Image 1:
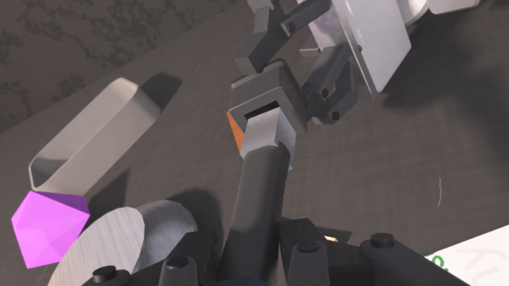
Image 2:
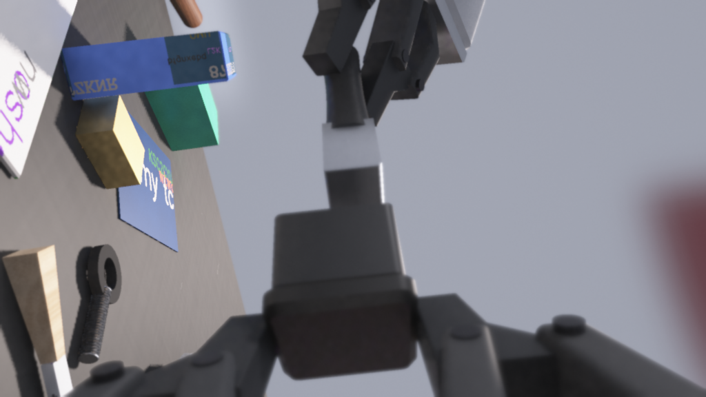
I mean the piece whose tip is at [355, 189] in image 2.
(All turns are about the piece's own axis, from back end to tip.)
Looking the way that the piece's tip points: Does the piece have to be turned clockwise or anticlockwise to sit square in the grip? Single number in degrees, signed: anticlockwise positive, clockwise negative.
-24.3
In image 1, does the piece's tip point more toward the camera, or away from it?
away
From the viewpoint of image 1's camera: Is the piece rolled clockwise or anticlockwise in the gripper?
anticlockwise
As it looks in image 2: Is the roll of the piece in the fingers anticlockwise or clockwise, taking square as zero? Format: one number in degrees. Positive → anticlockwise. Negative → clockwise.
-24.3
